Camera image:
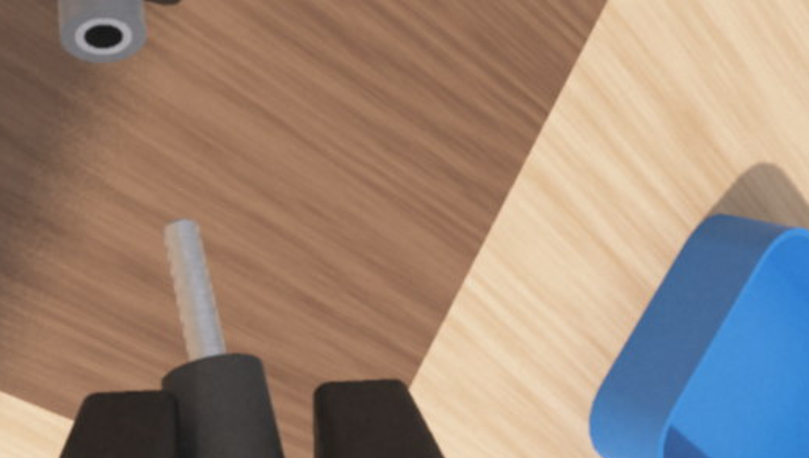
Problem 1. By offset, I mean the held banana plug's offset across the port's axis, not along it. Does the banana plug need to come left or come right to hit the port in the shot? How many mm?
Left, 6.6 mm

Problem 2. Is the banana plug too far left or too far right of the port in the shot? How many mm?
Right, 6.6 mm

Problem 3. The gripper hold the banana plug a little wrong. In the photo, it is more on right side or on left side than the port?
Right side

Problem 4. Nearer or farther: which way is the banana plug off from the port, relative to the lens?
Farther

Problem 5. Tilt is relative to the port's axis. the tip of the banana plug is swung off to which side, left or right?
left

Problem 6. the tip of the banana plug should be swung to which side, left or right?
right
